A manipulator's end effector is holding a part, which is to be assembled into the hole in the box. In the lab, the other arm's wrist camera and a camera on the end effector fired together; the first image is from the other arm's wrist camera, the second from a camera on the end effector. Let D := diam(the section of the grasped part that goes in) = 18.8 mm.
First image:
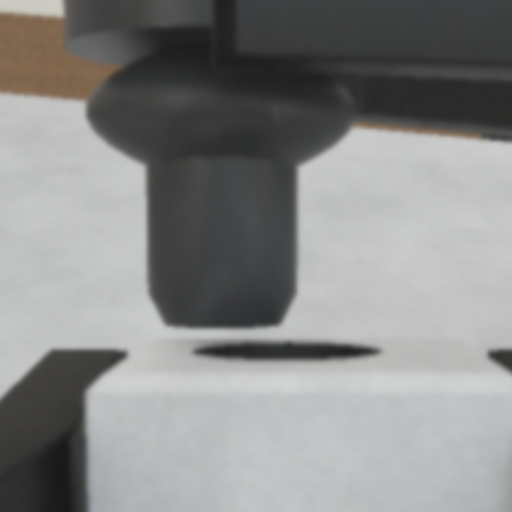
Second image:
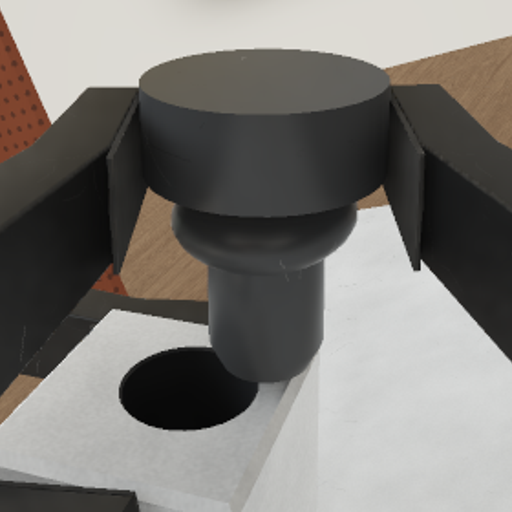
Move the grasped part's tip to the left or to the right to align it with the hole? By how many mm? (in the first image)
7.7 mm right

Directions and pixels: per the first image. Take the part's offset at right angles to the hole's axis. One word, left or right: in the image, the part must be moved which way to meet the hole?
right

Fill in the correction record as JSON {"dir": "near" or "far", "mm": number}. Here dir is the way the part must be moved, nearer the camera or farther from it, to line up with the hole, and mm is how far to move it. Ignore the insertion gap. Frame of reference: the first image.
{"dir": "near", "mm": 10.7}
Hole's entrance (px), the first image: [287, 350]
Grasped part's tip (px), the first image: [223, 324]
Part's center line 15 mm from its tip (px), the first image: [222, 203]
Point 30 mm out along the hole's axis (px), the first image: [286, 88]
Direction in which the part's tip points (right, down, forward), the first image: [0.00, 0.99, 0.12]
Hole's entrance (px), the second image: [189, 385]
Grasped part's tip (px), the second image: [266, 356]
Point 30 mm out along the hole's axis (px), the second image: [185, 212]
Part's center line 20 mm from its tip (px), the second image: [265, 245]
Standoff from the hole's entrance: 2.3 mm
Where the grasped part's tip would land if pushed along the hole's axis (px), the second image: [266, 368]
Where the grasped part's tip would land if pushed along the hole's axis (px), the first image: [223, 342]

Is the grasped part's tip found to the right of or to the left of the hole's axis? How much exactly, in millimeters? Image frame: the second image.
12.6 mm right

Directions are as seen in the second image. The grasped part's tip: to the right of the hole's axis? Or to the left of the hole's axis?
Right
